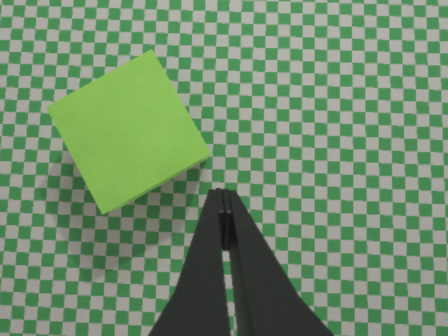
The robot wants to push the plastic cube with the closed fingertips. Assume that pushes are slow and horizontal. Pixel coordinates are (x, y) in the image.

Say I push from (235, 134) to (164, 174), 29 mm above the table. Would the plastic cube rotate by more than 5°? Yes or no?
Yes
